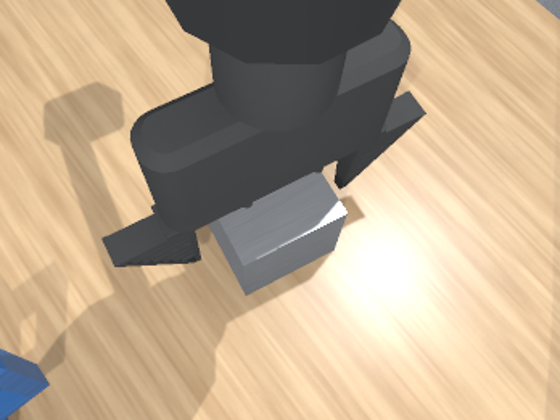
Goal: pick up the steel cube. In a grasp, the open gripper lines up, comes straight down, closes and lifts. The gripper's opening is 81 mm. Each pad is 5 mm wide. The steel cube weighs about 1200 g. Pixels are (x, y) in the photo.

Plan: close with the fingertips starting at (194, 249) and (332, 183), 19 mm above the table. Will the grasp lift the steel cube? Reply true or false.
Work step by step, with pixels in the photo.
Way in: clear.
The fingers overlap it by 34 mm from their tips.
Width at the pads: 53 mm
Once gripped, the pads press on it head-on.
Weight: about 1200 g
Center of mass: (267, 212), 2 mm horizontally from the middle of where it's gripped
The pads can hold that.
Answer: true
